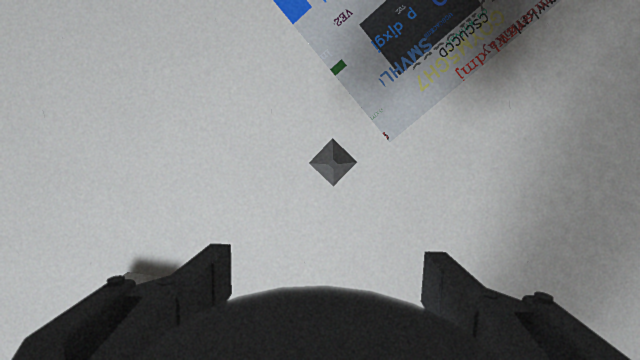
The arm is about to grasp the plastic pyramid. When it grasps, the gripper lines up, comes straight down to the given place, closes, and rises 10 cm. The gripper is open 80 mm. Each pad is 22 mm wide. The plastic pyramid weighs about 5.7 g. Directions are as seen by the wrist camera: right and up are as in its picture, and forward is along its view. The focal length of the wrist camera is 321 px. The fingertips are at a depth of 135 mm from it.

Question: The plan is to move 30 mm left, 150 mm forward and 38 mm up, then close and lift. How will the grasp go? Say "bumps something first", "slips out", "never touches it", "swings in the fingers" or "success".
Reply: bumps something first

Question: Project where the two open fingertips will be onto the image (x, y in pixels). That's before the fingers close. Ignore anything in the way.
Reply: (244, 180) and (333, 182)

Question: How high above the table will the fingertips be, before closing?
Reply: 6 mm

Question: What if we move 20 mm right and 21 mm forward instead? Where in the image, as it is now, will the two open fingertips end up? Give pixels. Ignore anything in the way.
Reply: (283, 257) and (449, 263)

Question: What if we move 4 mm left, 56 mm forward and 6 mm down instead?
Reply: (249, 252) and (384, 257)
